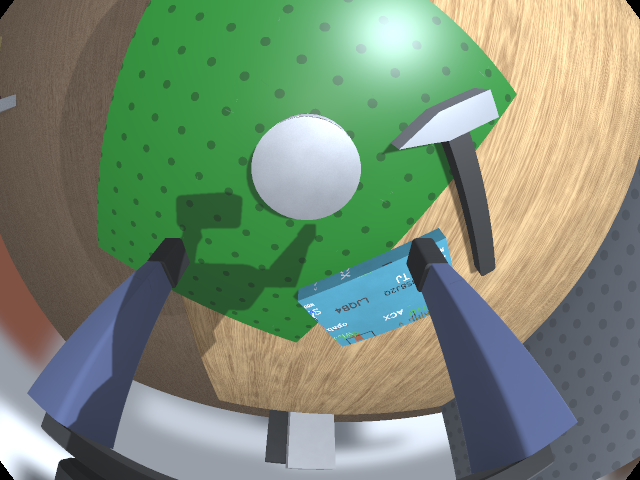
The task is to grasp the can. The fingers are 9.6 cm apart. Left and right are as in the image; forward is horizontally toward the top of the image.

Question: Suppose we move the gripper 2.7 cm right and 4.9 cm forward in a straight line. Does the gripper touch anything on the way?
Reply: No
